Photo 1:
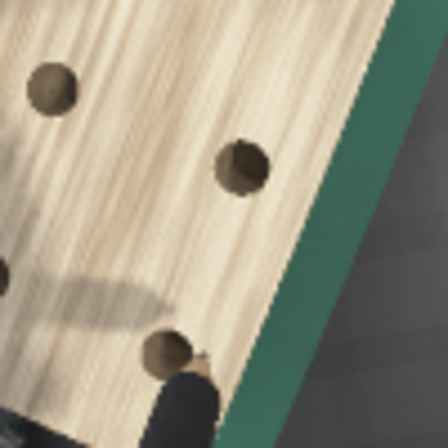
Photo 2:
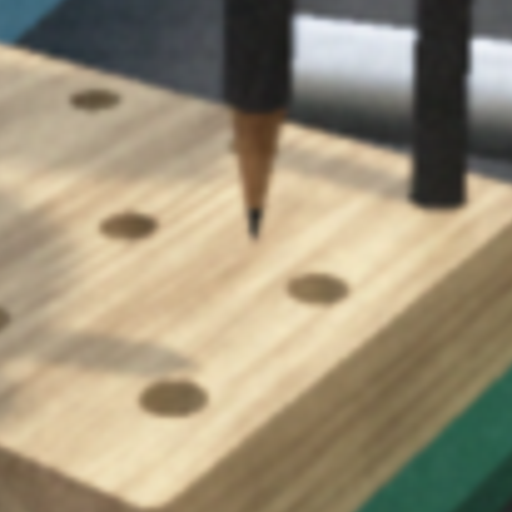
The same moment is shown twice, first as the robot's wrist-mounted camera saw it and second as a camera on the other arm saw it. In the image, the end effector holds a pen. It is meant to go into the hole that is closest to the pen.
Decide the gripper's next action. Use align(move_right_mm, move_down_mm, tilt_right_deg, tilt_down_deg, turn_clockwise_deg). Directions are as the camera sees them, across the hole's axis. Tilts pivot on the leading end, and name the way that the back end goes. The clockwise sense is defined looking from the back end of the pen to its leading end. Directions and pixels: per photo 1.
align(-9.3, 5.9, -3, -5, 0)
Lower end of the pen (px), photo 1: (204, 353)
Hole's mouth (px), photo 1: (167, 355)
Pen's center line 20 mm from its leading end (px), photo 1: (189, 402)
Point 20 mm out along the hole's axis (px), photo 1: (143, 388)
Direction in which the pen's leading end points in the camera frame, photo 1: [0.04, -0.14, 0.99]
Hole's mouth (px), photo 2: (173, 398)
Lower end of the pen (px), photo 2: (254, 238)
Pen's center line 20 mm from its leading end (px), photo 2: (257, 96)
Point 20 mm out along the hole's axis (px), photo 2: (169, 258)
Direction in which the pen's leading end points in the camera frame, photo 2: [0.02, 0.88, 0.47]
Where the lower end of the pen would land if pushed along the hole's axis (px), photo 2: (256, 382)
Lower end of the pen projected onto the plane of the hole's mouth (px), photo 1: (223, 322)
